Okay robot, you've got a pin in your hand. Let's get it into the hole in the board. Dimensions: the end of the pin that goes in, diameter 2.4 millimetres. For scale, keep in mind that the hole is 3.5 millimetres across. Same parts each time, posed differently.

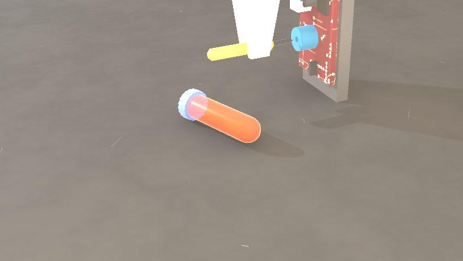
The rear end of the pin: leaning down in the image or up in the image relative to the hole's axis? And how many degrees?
0.0 degrees

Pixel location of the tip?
[293, 40]

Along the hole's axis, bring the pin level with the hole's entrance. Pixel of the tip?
[296, 39]

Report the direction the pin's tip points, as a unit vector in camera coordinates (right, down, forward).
[0.92, -0.21, 0.32]

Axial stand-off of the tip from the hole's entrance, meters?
0.002 m

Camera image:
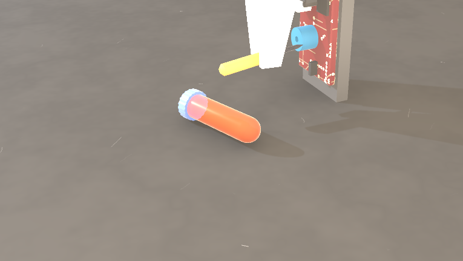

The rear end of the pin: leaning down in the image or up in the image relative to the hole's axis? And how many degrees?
6.2 degrees down

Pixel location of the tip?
[302, 44]

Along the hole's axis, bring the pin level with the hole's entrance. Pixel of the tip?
[303, 44]

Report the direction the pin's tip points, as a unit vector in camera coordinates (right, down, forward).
[0.89, -0.31, 0.33]

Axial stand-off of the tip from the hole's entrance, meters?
0.000 m

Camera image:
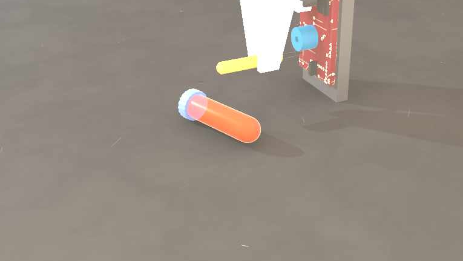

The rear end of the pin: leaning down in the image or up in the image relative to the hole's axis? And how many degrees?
0.1 degrees down

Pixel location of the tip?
[302, 52]

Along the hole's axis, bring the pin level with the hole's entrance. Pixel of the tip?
[303, 52]

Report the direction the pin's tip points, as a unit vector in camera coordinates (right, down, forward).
[0.92, -0.21, 0.33]

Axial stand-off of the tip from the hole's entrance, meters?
0.000 m

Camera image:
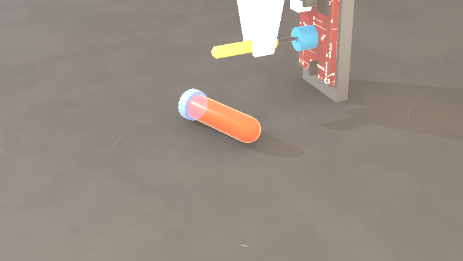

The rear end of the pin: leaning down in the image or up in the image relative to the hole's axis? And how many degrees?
0.1 degrees up

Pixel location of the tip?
[297, 37]

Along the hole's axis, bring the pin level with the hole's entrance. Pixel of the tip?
[298, 37]

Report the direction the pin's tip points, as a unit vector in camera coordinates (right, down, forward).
[0.92, -0.21, 0.32]

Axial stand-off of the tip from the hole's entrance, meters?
0.000 m

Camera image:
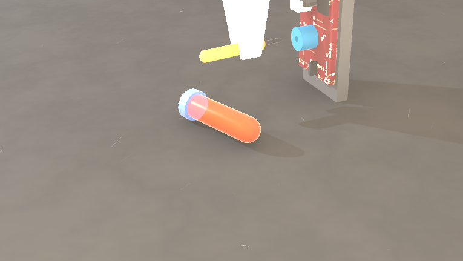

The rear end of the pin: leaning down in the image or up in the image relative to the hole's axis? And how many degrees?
2.1 degrees down

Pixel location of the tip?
[284, 38]

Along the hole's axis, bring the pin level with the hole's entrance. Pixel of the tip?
[294, 37]

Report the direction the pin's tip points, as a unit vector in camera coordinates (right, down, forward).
[0.91, -0.24, 0.34]

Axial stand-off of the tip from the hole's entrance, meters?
0.006 m

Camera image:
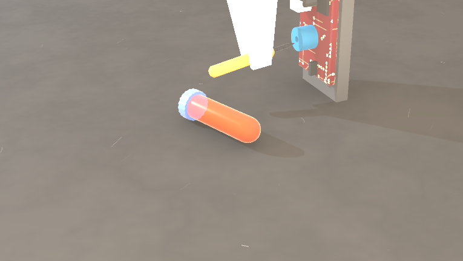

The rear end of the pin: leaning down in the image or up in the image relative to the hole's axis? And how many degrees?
8.8 degrees down

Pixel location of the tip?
[294, 43]

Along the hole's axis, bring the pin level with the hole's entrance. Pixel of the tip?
[297, 42]

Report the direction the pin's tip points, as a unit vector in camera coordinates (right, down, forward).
[0.93, -0.34, 0.13]

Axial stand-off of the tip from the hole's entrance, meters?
0.002 m

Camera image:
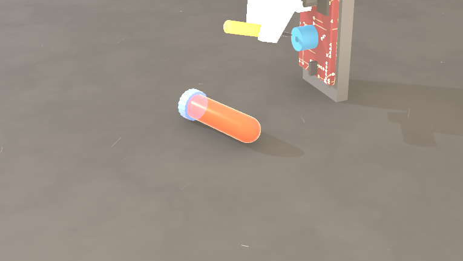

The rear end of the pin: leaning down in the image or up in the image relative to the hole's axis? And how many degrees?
11.3 degrees up

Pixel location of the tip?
[292, 35]

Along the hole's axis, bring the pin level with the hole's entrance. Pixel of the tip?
[294, 34]

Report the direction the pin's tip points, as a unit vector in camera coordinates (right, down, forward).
[0.74, -0.02, 0.68]

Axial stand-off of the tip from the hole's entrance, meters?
0.002 m

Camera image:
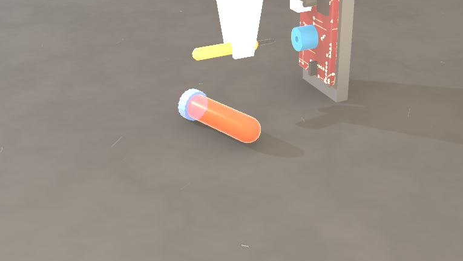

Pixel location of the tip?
[276, 39]

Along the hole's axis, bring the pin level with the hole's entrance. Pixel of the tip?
[291, 37]

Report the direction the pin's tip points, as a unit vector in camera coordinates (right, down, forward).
[0.90, -0.21, 0.37]

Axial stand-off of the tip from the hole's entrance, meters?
0.009 m
